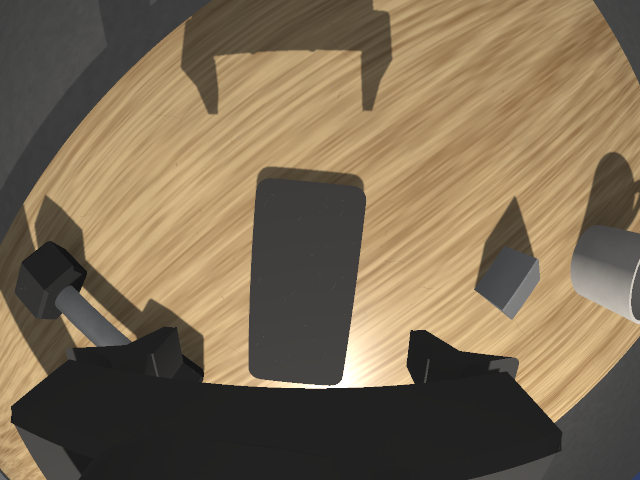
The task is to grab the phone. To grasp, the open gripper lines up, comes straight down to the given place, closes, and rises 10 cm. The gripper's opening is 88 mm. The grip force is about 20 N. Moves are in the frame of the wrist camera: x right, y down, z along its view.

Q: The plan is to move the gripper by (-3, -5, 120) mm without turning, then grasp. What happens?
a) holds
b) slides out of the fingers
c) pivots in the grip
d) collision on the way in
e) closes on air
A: a

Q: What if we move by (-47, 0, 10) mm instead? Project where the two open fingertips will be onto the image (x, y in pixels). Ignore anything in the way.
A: (101, 327) and (284, 342)

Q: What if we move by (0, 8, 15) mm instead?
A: (195, 352) and (398, 355)

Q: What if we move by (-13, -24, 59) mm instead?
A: (199, 269) and (357, 270)

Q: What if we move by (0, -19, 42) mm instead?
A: (211, 283) and (387, 284)
